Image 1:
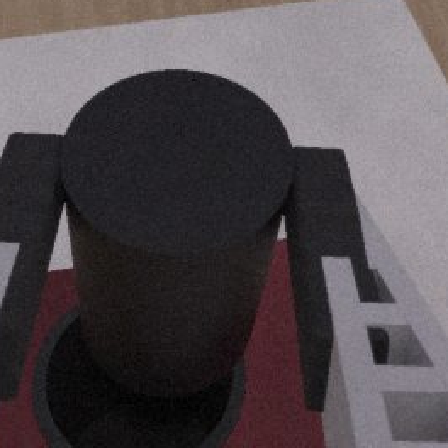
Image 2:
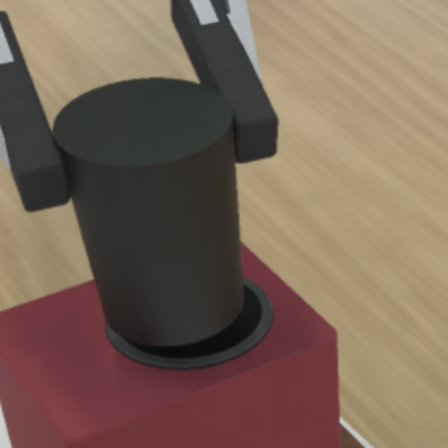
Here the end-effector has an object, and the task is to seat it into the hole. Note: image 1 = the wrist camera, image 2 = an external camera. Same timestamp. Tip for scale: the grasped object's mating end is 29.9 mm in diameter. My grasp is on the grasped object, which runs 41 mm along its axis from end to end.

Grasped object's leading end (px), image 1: [168, 313]
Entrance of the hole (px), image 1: [140, 373]
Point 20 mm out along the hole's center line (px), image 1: [138, 307]
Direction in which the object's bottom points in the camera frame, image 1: [-0.09, 0.76, 0.64]
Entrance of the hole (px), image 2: [189, 313]
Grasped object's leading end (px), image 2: [174, 302]
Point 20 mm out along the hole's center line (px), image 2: [179, 231]
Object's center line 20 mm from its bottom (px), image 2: [159, 217]
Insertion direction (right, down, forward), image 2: [-0.03, 0.74, 0.67]
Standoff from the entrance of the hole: 8.1 mm
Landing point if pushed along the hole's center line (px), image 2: [178, 335]
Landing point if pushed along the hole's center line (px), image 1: [167, 338]
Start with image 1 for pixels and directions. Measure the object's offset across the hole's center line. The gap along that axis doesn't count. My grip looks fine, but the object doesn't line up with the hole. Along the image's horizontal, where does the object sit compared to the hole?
To the right of it.
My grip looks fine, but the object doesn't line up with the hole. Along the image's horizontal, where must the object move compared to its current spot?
To the left of it.
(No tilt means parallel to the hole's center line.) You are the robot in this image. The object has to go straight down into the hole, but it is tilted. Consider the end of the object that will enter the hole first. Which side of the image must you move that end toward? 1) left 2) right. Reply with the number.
2
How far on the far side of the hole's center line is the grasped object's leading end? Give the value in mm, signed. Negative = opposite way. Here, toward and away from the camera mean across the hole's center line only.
5.8
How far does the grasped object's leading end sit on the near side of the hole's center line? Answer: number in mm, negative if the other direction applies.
-5.8
